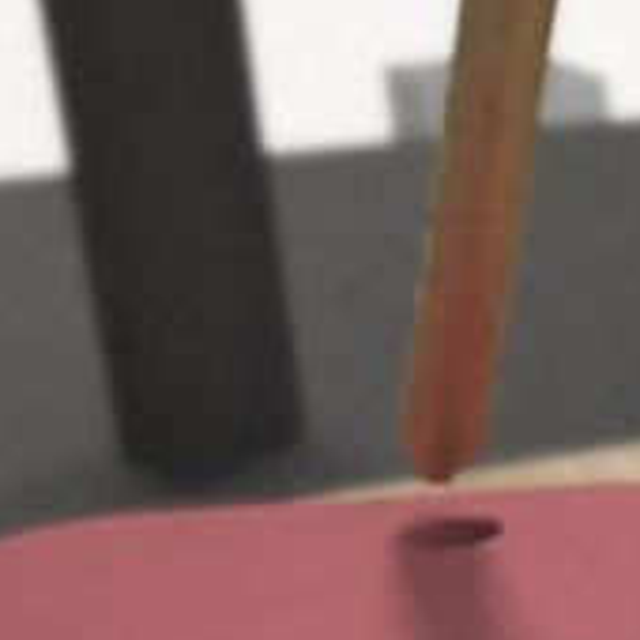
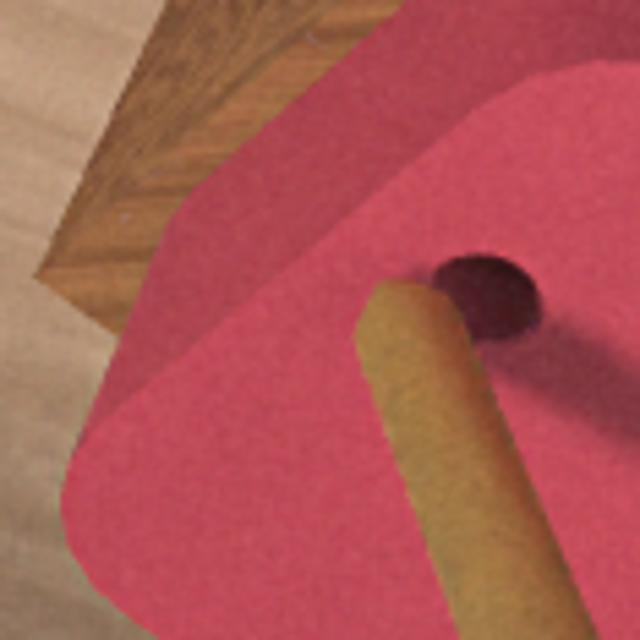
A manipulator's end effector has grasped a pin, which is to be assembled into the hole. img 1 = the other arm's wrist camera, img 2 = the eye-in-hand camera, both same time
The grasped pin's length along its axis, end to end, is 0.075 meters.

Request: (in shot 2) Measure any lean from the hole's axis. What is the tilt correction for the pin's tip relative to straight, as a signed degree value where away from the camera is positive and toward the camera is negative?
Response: -6°

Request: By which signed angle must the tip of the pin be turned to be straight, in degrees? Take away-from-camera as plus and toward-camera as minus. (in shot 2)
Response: -6°

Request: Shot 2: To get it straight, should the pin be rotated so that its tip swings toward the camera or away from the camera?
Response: Toward the camera

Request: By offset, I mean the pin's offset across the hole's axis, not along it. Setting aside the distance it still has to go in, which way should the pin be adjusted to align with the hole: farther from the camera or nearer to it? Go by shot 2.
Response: Farther

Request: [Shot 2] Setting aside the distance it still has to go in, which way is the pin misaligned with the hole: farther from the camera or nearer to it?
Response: Nearer

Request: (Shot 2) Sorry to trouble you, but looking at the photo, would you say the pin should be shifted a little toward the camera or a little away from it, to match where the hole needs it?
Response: away

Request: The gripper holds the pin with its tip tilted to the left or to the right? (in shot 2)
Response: The tip is tilted to the left.

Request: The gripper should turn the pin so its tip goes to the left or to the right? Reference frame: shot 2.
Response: So the tip goes to the right.

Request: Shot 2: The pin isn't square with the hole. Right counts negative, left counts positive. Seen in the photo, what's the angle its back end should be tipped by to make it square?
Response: 21°

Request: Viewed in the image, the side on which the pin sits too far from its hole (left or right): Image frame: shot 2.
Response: Left
